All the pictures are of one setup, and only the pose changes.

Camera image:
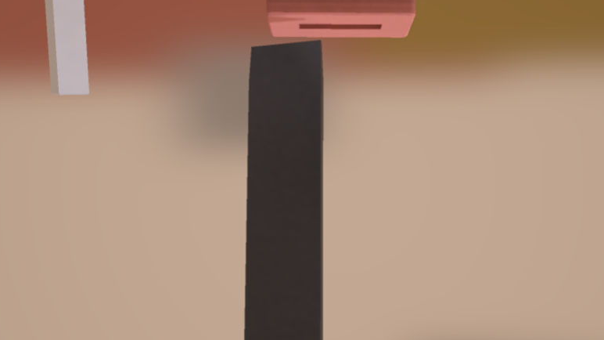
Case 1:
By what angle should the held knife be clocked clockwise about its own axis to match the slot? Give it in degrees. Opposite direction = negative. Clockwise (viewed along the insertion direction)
+16
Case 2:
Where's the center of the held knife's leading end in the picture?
[286, 44]
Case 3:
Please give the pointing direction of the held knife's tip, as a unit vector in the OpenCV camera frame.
[0.00, -0.99, 0.16]
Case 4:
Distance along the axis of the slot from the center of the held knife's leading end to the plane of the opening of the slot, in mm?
4.8 mm

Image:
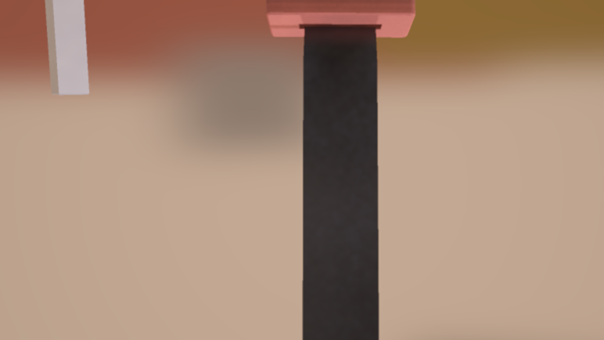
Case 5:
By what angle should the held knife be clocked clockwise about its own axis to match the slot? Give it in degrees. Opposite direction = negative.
0
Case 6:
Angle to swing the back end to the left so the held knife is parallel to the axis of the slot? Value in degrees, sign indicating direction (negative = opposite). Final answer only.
0
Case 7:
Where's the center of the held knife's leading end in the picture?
[340, 27]
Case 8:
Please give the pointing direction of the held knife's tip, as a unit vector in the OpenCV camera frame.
[0.00, -1.00, 0.08]
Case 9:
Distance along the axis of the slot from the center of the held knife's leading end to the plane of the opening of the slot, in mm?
0.1 mm

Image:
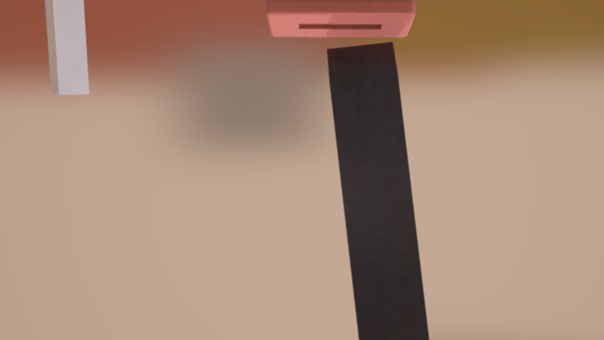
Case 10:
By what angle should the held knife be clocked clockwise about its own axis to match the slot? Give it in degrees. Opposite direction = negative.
0
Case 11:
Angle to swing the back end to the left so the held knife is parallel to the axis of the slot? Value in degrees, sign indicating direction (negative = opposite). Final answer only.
+6
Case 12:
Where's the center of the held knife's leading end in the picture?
[359, 45]
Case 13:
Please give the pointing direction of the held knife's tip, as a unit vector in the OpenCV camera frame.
[-0.11, -0.99, 0.04]
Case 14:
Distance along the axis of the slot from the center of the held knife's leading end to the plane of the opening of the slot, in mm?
1.1 mm

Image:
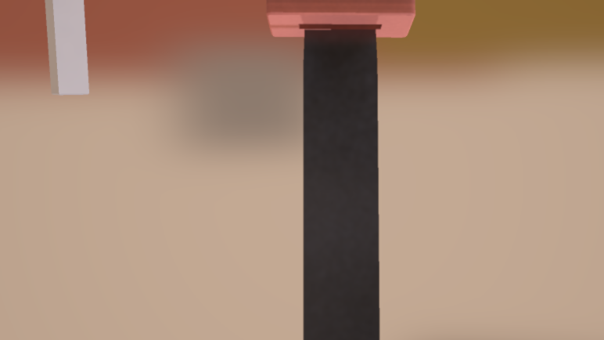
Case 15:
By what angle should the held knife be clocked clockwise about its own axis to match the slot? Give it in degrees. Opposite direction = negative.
0
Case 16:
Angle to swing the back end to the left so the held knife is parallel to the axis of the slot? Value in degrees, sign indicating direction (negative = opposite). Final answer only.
0
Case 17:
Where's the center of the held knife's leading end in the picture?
[340, 29]
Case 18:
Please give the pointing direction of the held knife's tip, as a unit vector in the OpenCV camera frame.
[0.00, -1.00, 0.08]
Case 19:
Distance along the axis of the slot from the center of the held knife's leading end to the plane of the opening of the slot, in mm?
0.8 mm

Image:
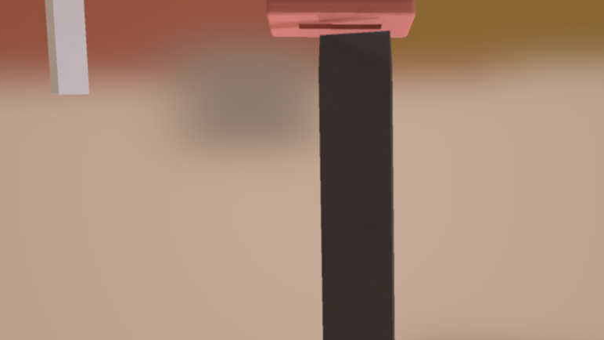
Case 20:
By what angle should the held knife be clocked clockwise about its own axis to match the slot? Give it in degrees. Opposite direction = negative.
+21
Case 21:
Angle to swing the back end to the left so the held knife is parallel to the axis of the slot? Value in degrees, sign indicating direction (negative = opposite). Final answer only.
+1
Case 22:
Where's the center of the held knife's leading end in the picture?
[354, 33]
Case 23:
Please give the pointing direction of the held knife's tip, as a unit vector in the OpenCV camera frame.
[-0.01, -1.00, -0.07]
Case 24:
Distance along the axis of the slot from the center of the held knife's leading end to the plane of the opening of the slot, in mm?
2.6 mm

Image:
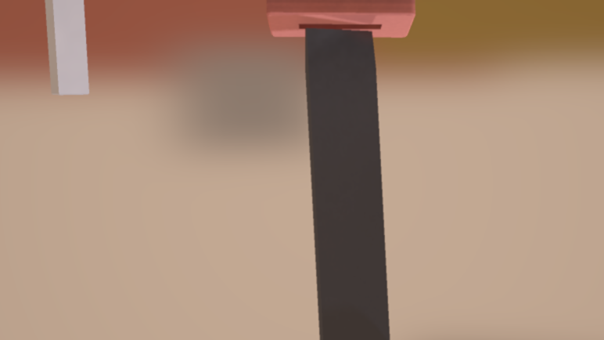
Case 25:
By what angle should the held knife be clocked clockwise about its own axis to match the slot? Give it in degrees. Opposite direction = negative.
-26
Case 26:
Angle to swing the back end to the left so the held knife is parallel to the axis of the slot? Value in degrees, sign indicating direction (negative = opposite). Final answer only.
+3
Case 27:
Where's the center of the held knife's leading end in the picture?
[339, 29]
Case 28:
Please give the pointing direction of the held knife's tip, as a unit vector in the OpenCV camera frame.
[-0.05, -1.00, -0.02]
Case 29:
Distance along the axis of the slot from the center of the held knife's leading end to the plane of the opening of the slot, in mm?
2.0 mm

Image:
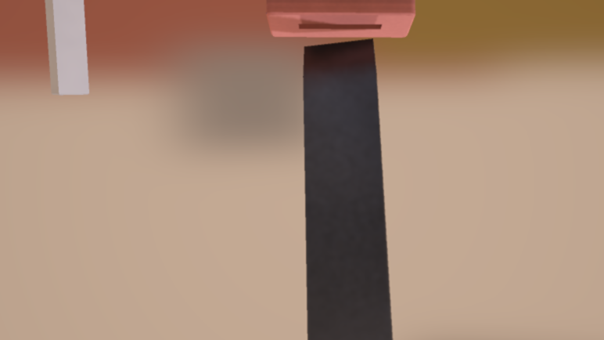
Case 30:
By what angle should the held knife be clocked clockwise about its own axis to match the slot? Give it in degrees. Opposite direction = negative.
+10
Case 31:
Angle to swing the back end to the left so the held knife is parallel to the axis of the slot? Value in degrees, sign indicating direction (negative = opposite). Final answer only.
+2
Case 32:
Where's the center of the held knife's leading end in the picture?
[338, 43]
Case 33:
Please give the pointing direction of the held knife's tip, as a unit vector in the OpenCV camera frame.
[-0.03, -0.93, 0.37]
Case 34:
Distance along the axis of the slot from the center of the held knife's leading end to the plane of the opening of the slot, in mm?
2.9 mm

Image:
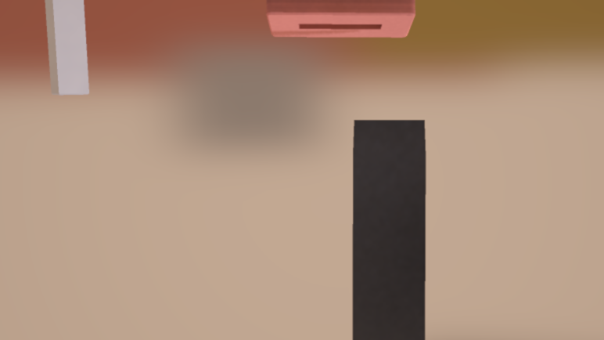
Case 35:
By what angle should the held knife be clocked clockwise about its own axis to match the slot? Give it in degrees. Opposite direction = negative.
+3
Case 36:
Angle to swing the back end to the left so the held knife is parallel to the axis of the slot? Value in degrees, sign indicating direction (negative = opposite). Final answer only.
0
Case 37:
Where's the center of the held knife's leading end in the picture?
[389, 119]
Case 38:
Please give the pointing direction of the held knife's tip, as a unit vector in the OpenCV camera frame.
[0.00, -1.00, -0.03]
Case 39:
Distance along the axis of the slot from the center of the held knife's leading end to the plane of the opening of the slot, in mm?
20.2 mm
